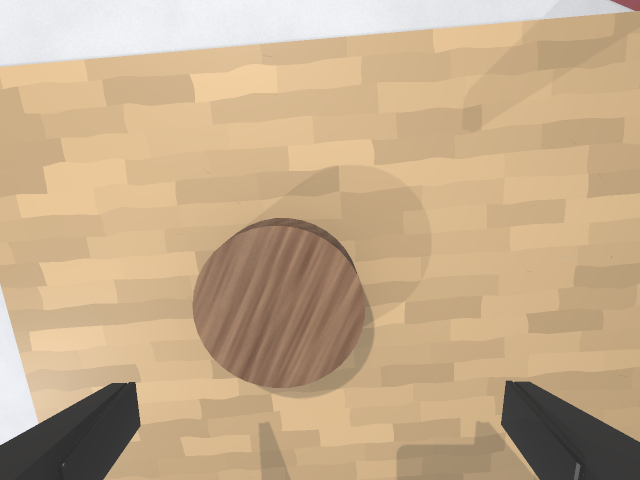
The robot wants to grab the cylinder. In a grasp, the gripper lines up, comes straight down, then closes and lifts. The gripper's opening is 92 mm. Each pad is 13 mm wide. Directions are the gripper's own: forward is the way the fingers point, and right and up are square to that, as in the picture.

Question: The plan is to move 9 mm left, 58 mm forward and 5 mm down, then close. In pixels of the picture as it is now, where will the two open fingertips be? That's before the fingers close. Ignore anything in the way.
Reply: [189, 324] and [410, 323]

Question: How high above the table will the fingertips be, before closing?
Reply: 14 mm

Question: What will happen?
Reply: It's held firmly, and lifts cleanly.
